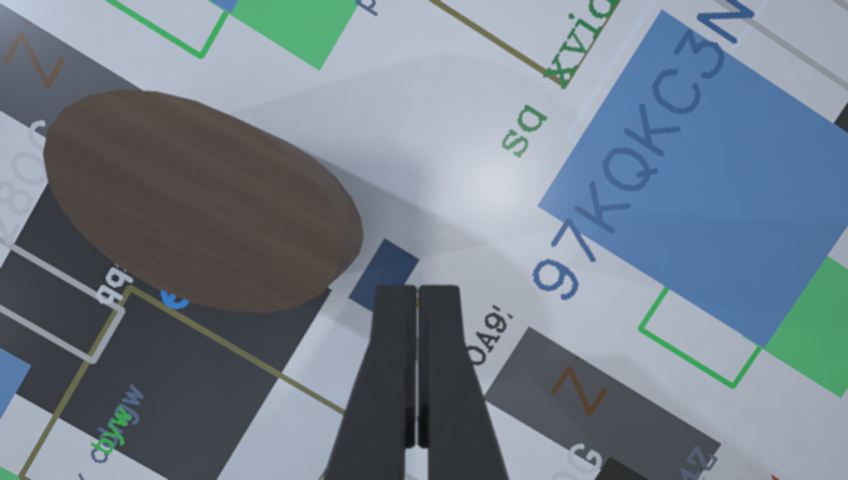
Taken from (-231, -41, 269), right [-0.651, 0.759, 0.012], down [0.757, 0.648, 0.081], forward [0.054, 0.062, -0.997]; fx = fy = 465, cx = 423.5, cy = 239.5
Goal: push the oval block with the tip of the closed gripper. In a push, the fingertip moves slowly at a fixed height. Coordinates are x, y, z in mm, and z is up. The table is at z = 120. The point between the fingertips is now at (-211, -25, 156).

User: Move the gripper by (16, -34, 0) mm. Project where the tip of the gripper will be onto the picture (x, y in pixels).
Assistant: (268, 265)

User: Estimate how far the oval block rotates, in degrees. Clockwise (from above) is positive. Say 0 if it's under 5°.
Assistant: 11

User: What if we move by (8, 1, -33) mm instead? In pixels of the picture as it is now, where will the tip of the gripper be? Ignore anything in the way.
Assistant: (405, 304)
